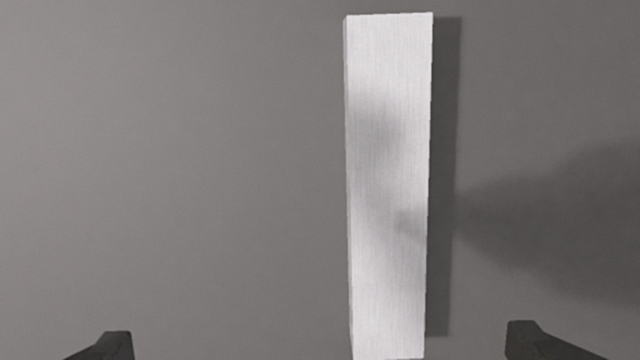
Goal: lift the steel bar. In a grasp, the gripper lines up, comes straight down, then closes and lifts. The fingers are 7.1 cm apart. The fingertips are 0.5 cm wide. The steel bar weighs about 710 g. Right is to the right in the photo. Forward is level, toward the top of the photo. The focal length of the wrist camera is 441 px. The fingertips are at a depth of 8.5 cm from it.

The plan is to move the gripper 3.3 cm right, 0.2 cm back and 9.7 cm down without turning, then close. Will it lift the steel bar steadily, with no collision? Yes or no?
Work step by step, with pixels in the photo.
Open fingertips: (311, 203) and (486, 198)
Their height above the table: 1.5 cm
Way in: clear.
The fingers overlap it by 0.6 cm from their tips.
Width at the pads: 3.0 cm
Once gripped, the pads press on it head-on.
Weight: about 710 g
Center of mass: (384, 196), 0.1 cm horizontally from the middle of where it's gripped
The pads can hold that.
Answer: Yes

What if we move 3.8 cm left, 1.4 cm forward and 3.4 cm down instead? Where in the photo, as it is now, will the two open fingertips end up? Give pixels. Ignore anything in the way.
(32, 218) and (309, 211)
